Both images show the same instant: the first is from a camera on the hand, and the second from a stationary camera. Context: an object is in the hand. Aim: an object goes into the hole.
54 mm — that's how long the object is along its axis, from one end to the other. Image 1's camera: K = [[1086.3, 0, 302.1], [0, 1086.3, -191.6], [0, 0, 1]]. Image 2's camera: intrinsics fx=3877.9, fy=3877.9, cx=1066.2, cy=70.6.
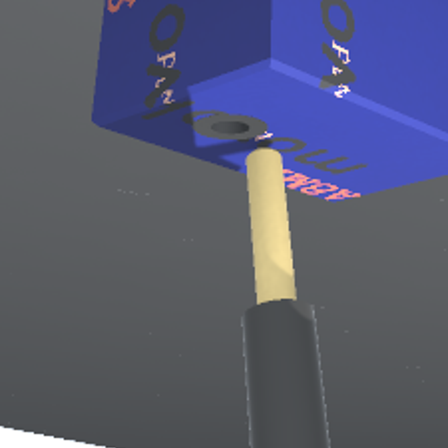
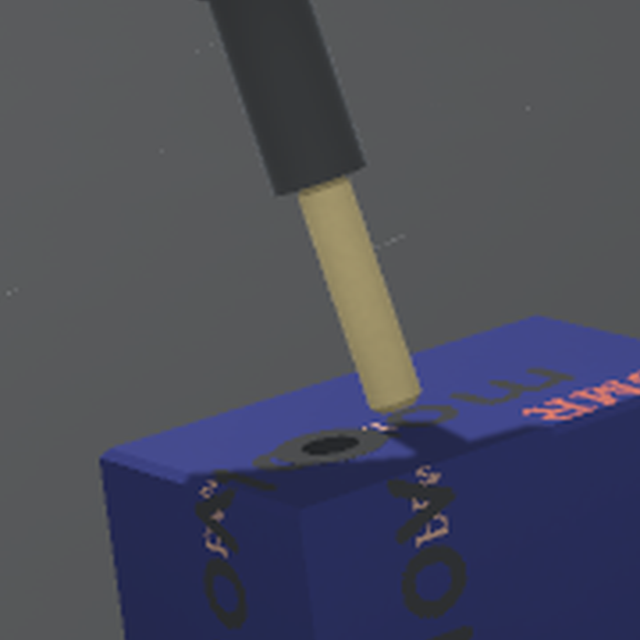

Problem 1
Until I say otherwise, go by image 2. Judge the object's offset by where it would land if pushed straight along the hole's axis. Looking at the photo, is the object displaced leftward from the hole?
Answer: No
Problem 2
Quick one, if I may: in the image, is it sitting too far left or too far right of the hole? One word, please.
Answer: right
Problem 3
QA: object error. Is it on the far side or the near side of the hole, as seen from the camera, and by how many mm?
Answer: Far side, 3 mm
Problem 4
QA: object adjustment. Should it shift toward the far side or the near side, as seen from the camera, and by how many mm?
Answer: Near side, 3 mm
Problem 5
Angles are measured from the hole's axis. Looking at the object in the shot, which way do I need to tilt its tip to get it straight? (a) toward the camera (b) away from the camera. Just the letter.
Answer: b
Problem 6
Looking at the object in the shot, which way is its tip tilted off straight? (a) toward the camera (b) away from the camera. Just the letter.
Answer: a
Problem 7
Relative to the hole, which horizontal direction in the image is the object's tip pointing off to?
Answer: Right
